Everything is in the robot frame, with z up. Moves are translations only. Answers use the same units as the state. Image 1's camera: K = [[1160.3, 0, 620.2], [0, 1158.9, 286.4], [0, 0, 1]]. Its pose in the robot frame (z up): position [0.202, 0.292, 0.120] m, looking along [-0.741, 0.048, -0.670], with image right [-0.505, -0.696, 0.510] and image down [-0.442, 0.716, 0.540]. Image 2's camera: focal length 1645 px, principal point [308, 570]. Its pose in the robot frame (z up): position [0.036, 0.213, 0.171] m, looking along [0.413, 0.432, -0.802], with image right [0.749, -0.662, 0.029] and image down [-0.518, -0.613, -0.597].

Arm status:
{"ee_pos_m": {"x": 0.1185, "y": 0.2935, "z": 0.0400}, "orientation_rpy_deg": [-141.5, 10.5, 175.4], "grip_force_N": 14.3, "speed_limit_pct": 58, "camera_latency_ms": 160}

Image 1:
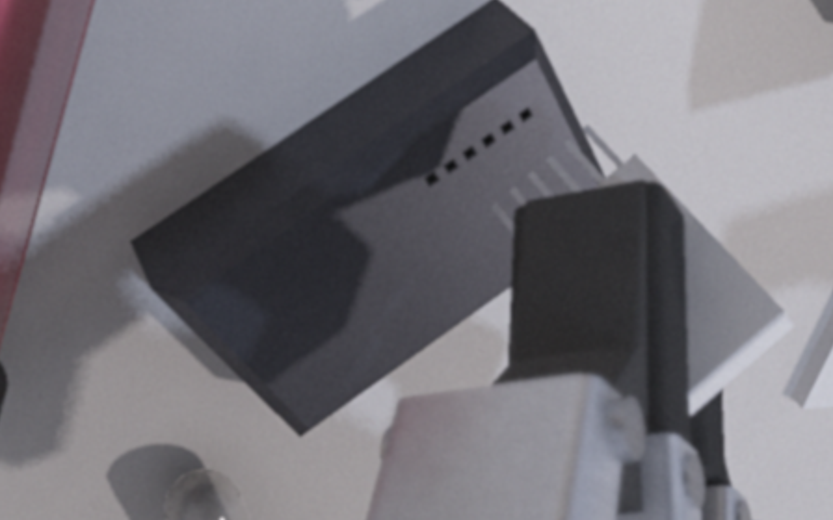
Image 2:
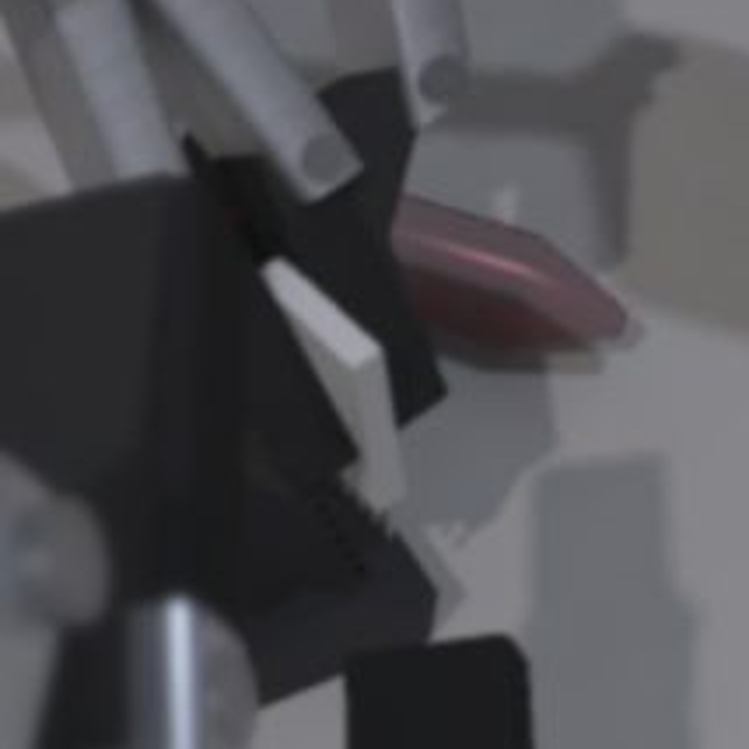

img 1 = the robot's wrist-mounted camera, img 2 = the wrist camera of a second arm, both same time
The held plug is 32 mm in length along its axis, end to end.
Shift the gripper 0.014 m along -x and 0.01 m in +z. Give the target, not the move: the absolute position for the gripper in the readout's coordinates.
{"x": 0.1045, "y": 0.2935, "z": 0.0500}
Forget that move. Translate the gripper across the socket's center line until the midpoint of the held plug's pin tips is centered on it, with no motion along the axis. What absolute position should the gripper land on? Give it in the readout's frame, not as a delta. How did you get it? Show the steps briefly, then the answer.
Now at {"x": 0.1185, "y": 0.2935, "z": 0.0400}
Move by {"x": 0.0006, "y": 0.0033, "z": 0.0000}
x: 0.1185 + 0.0006 = 0.1191
y: 0.2935 + 0.0033 = 0.2968
z: 0.0400 + 0.0000 = 0.0400
So: {"x": 0.1191, "y": 0.2968, "z": 0.0400}
